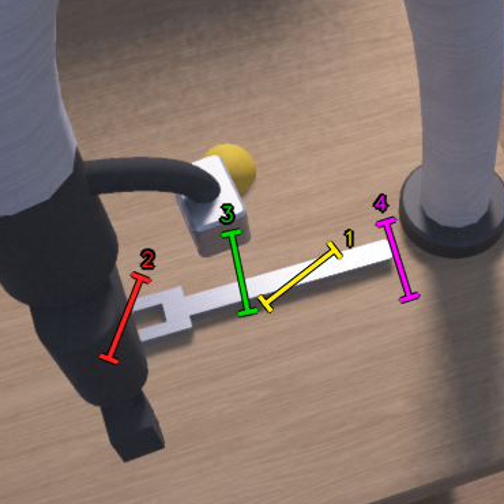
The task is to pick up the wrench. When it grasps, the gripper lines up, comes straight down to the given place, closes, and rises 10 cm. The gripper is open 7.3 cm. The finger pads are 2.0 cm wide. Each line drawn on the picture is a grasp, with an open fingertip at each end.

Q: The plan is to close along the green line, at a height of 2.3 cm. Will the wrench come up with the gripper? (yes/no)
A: no
